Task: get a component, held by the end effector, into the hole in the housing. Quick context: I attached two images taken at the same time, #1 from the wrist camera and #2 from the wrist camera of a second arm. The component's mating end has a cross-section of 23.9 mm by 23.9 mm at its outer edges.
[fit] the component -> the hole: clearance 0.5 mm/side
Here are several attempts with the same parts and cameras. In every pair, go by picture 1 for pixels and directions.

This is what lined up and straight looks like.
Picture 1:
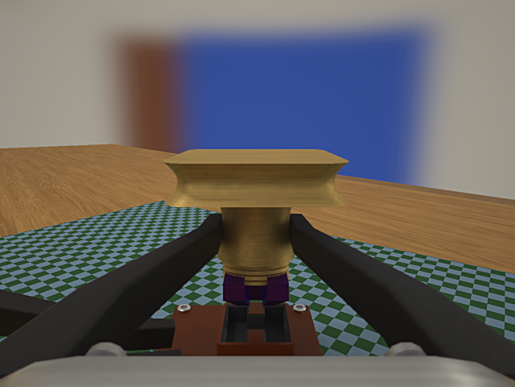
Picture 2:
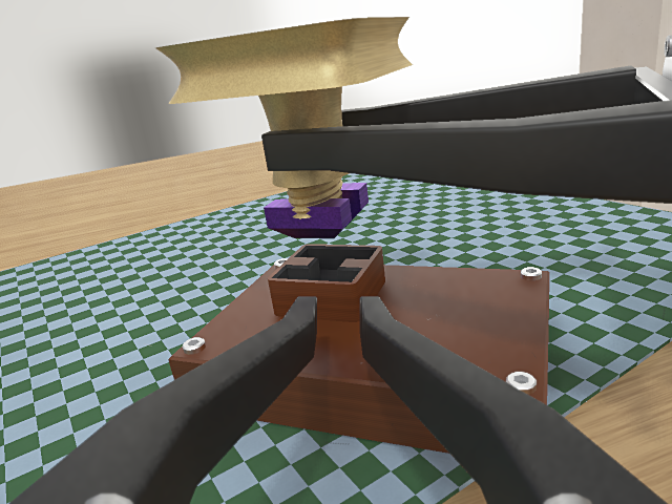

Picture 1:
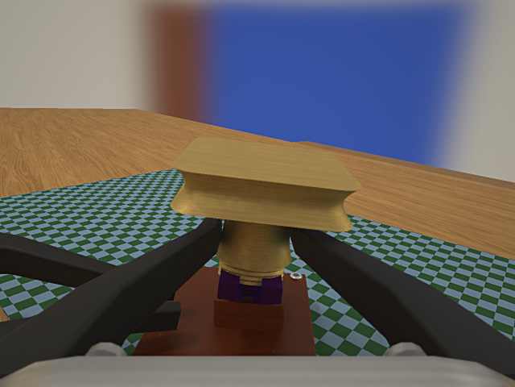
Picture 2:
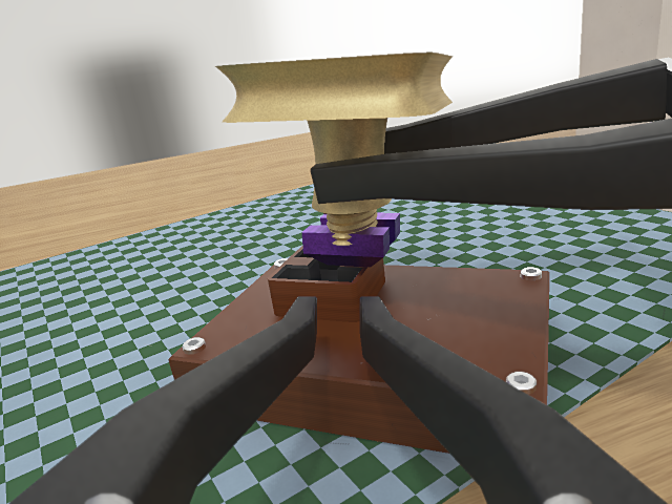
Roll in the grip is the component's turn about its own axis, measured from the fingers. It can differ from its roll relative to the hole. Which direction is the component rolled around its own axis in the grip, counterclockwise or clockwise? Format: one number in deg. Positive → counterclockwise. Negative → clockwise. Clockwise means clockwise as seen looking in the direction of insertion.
0
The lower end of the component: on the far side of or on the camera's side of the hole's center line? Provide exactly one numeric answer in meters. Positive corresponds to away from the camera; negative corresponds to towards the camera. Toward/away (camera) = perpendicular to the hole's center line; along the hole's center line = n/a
-0.010
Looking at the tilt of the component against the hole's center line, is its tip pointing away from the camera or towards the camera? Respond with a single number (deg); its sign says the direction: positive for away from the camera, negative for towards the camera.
3
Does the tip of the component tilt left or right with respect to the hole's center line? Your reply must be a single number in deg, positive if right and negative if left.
-4

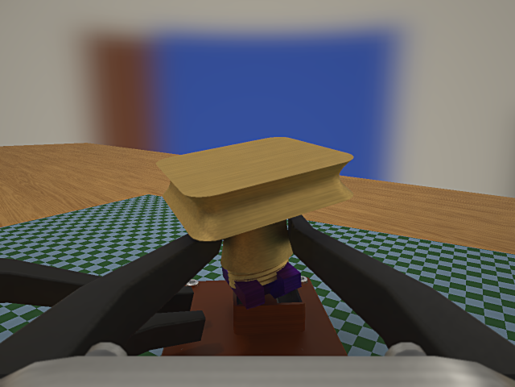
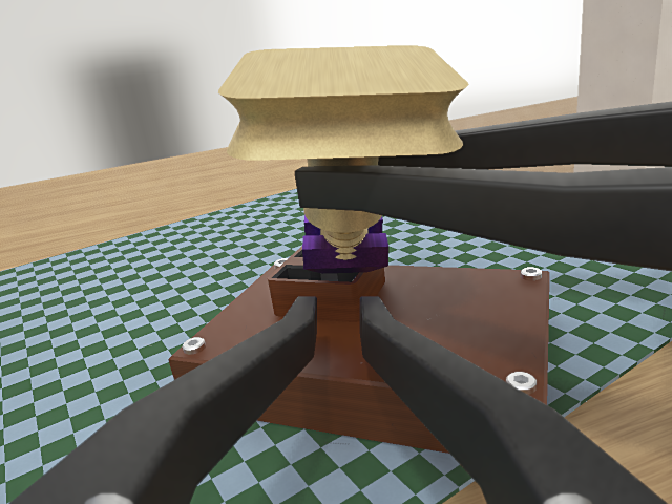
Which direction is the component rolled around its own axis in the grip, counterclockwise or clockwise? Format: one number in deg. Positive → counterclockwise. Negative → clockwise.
26
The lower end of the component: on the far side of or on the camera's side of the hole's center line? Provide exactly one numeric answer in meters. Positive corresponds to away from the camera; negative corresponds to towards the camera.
-0.008
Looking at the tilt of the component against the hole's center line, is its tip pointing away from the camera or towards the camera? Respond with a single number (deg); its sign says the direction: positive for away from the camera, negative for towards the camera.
9
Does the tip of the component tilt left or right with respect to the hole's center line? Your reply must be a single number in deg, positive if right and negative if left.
5

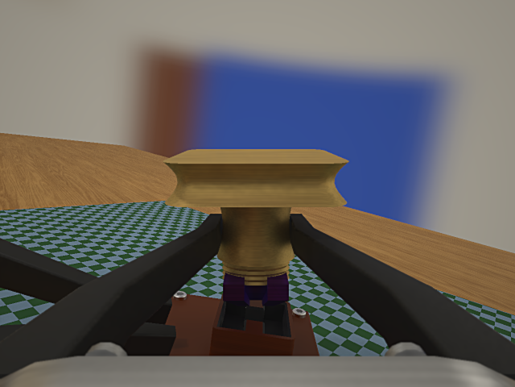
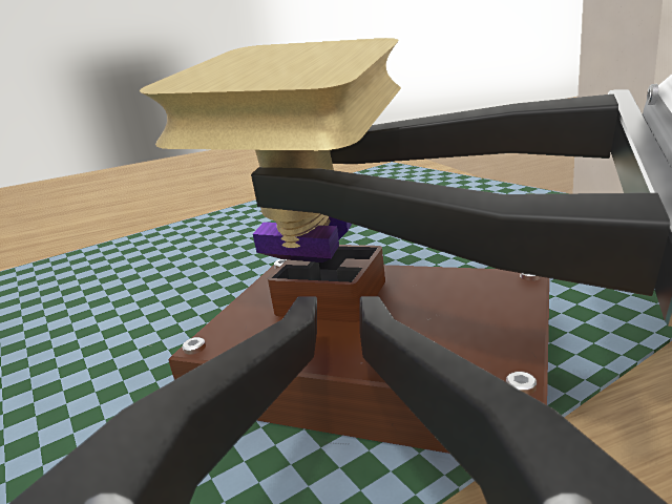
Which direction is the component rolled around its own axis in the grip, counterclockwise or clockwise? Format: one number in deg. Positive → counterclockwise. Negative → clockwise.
0
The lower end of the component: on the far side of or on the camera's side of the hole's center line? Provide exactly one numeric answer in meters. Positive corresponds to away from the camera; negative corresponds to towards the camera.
0.005
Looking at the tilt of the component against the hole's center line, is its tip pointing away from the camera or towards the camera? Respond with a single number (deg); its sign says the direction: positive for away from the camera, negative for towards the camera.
4
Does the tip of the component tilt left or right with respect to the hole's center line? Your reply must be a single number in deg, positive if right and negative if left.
7

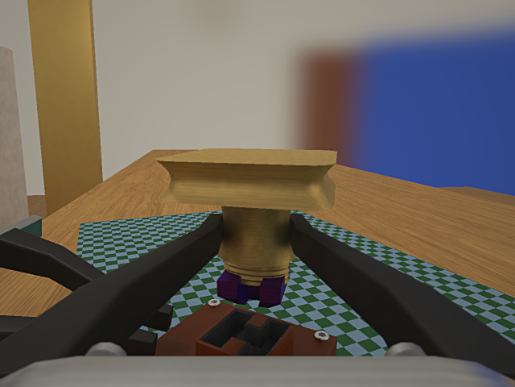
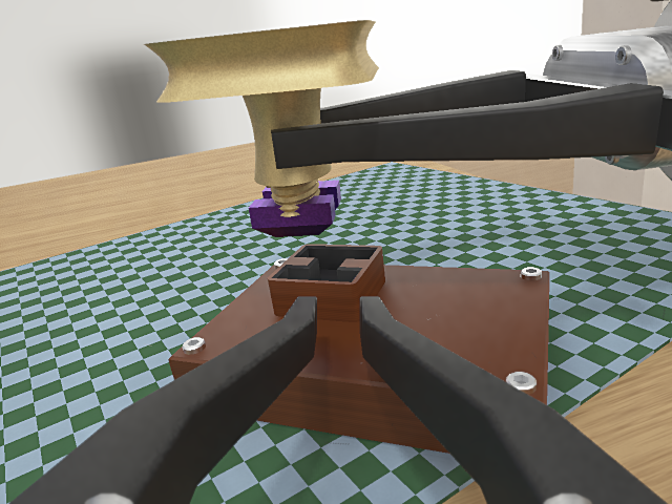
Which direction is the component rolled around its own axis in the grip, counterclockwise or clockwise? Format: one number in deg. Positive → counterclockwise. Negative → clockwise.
-14
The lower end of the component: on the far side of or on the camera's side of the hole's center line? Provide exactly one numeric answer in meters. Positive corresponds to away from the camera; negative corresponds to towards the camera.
0.006
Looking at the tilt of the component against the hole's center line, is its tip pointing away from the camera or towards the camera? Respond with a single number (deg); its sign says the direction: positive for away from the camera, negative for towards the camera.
1
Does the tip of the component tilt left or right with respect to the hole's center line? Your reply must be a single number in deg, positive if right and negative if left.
1

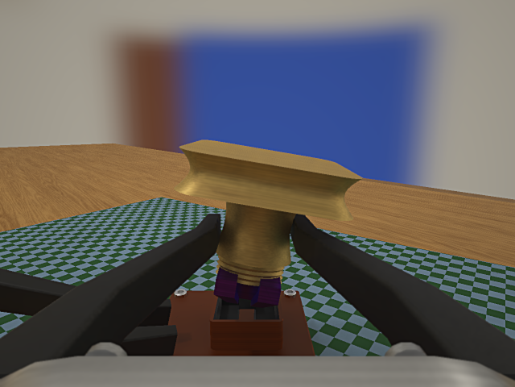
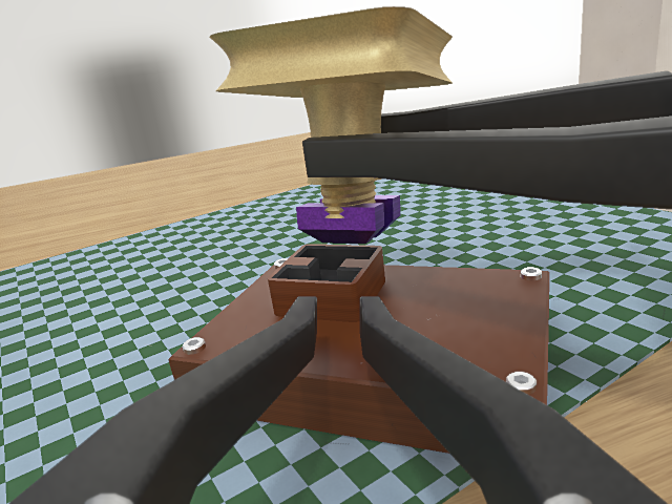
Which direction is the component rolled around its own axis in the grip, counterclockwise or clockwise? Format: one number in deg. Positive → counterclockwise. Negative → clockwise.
-1
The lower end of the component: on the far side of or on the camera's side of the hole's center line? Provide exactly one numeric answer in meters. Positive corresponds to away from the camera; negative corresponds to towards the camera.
-0.010
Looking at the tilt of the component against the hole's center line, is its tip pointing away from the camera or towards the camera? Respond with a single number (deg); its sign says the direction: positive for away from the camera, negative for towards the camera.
1
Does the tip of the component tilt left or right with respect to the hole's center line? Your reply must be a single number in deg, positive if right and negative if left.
-10
